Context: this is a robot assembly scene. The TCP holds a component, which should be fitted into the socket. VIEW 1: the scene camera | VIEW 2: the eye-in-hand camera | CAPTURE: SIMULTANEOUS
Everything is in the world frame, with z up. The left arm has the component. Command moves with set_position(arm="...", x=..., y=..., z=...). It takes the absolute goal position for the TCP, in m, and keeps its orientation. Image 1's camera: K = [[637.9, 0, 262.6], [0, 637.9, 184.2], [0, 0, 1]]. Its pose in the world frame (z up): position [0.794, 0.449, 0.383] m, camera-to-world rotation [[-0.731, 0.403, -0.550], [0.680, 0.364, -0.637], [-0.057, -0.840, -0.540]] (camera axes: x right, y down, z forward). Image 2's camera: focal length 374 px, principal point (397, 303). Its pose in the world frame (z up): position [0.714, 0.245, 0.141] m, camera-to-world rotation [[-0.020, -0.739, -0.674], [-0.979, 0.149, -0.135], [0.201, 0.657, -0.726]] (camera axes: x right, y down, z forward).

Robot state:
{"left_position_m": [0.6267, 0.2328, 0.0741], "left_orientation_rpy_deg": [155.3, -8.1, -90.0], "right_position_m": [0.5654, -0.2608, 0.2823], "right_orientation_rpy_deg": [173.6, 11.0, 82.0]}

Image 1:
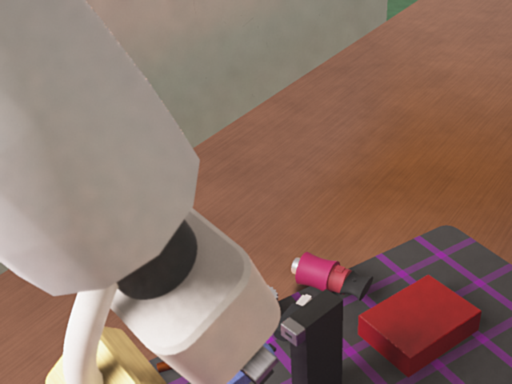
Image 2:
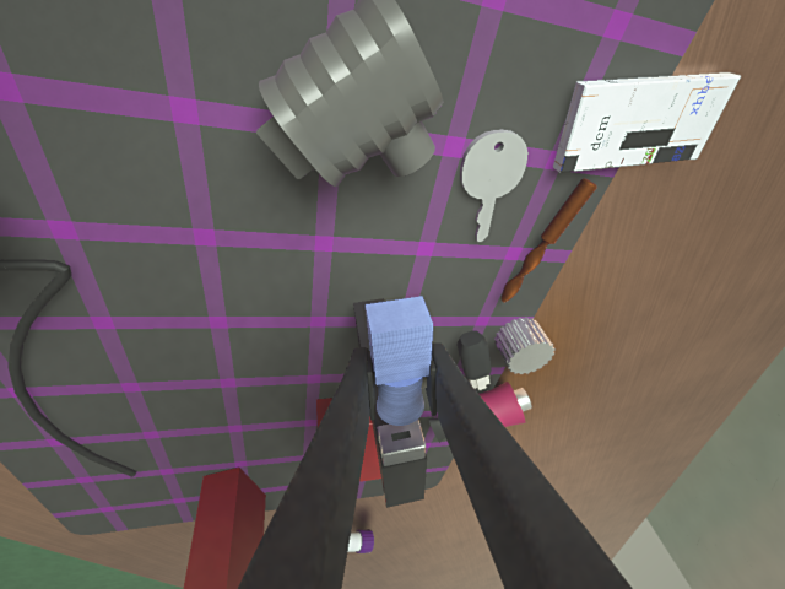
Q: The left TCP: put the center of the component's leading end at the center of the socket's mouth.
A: set_position(arm="left", x=0.6131, y=0.2329, z=0.0741)
